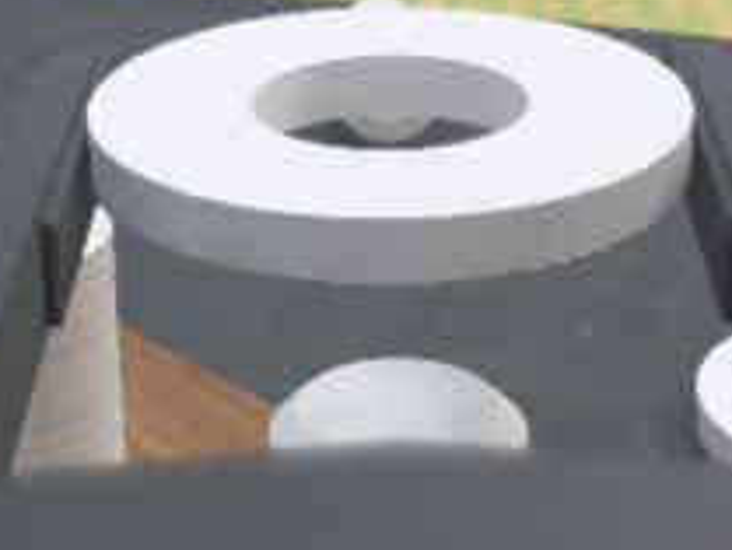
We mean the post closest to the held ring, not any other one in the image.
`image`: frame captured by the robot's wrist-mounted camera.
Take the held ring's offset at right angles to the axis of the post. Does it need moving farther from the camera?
No.
